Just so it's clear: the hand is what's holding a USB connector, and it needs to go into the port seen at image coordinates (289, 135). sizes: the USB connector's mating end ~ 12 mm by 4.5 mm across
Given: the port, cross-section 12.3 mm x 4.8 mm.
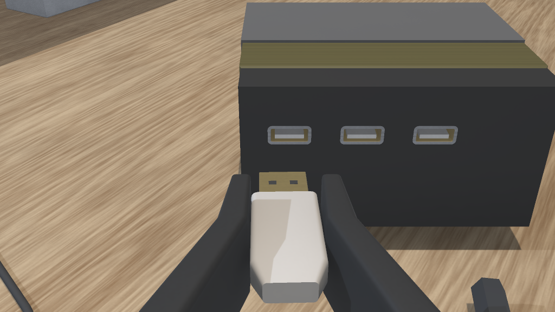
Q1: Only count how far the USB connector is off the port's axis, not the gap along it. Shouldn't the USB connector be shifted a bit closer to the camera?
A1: No
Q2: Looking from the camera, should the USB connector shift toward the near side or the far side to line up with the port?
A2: Far side
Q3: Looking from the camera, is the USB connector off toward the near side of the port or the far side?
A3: Near side
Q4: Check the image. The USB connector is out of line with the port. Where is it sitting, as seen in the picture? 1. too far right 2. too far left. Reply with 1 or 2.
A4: 2
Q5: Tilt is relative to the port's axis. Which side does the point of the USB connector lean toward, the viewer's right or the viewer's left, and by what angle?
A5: The viewer's left, 2°
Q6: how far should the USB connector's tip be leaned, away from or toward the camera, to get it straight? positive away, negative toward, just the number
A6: -3°
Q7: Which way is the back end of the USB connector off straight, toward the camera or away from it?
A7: Toward the camera, by 3°.
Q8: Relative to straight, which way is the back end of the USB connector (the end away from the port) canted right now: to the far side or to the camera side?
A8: Camera side
